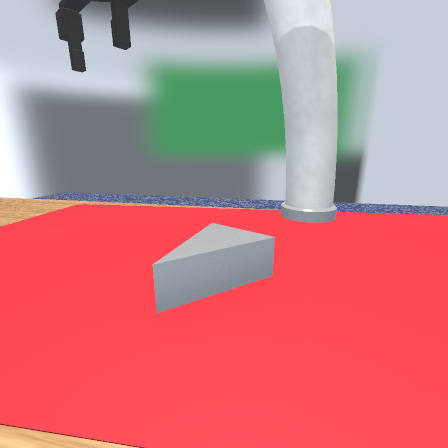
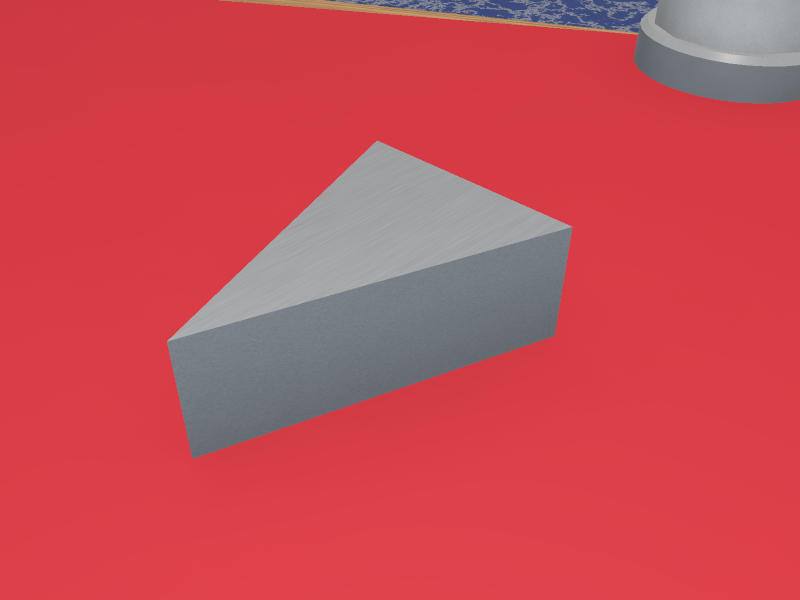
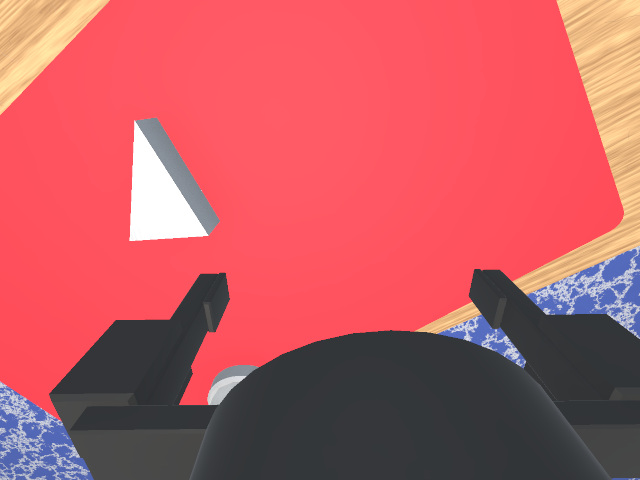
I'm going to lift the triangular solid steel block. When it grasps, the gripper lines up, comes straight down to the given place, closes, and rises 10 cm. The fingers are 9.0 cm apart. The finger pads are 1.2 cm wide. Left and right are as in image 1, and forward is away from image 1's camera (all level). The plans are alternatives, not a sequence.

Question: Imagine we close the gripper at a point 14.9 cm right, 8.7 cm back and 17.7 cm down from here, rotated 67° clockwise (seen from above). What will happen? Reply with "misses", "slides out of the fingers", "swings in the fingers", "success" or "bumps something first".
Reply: slides out of the fingers

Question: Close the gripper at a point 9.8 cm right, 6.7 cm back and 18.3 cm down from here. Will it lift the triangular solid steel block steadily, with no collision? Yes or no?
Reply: No
